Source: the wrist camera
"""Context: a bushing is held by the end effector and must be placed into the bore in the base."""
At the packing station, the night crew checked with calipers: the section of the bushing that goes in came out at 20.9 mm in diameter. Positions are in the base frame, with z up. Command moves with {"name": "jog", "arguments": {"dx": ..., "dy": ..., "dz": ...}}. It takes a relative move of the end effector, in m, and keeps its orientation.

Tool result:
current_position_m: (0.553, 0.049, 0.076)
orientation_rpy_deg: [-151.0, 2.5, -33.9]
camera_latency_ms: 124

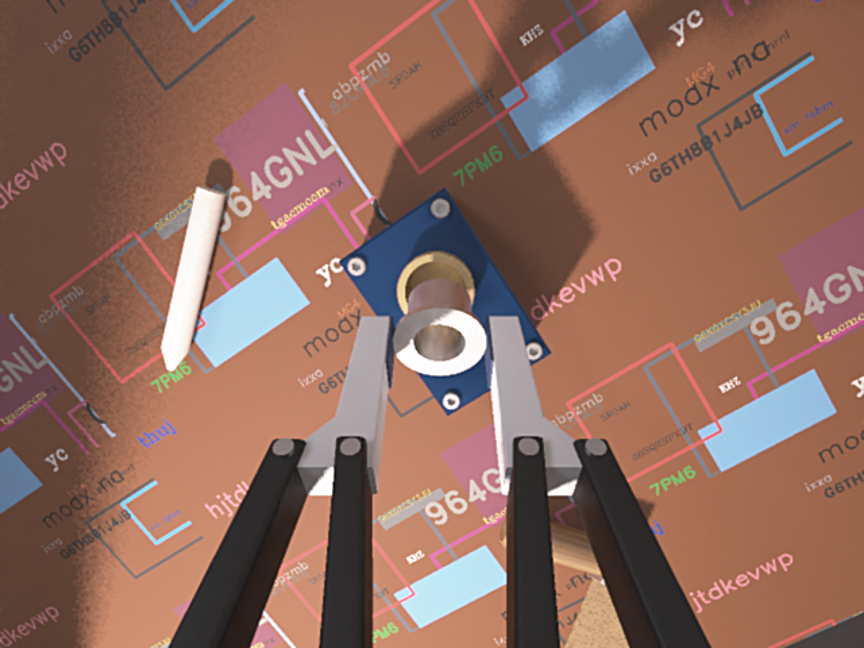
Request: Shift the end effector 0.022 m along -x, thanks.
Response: {"name": "jog", "arguments": {"dx": -0.022, "dy": 0.000, "dz": 0.000}}
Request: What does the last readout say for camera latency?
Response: 124 ms
